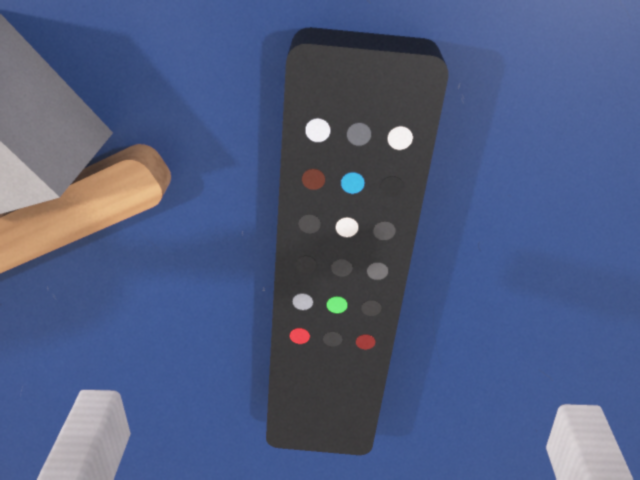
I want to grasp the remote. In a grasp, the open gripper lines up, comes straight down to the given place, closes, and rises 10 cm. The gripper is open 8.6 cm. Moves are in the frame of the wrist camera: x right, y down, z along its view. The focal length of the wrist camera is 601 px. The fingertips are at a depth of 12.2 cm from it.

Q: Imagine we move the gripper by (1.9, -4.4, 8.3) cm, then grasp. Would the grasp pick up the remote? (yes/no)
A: yes

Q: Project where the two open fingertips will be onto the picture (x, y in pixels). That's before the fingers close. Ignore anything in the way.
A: (259, 216) and (513, 221)

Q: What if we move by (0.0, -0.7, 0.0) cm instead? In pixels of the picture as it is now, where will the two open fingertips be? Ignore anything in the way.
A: (126, 380) and (551, 392)

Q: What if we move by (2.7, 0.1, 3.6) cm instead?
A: (271, 376) and (602, 386)

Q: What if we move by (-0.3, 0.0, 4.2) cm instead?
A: (165, 368) and (481, 378)
